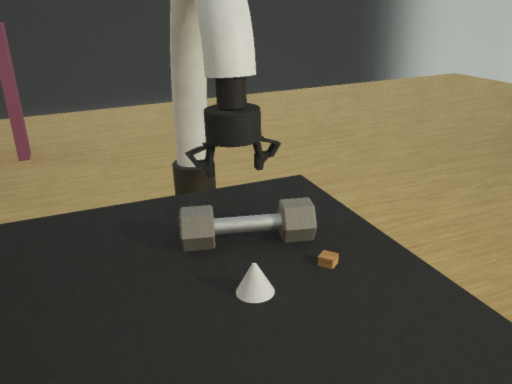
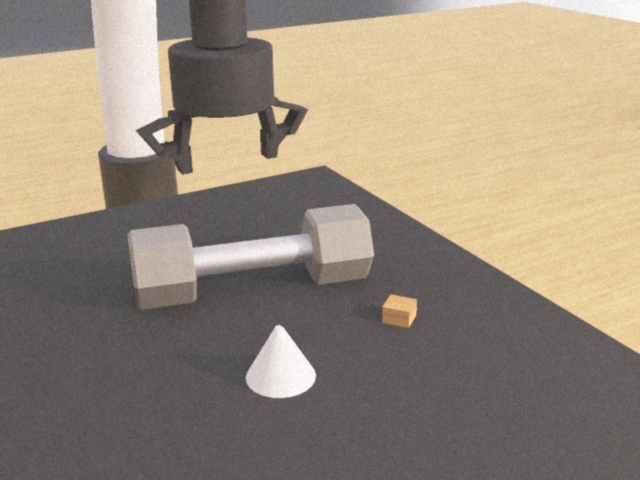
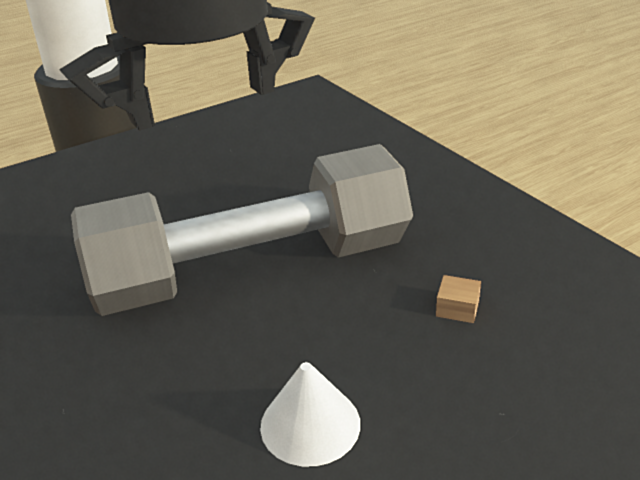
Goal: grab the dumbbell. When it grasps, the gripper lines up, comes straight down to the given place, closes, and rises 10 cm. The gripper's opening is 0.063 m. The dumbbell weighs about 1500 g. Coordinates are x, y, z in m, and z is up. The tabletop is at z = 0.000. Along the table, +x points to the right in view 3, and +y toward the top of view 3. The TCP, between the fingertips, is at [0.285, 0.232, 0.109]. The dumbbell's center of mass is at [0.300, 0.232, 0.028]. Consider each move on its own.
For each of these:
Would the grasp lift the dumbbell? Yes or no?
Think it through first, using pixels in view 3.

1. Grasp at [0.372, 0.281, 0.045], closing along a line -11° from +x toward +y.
Open fingertips: [312, 156] and [407, 161]
Their height above the table: 0.045 m
Way in: clear.
The fingers overlap it by 0.011 m from their tips.
They meet a corner or a slope.
That's too steep for friction to hold.
Answer: No

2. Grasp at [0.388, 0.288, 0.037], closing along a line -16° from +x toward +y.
Open fingertips: [337, 159] and [430, 168]
Their height above the table: 0.037 m
Way in: clear.
The fingers overlap it by 0.014 m from their tips.
They meet a corner or a slope.
That's too steep for friction to hold.
Answer: No
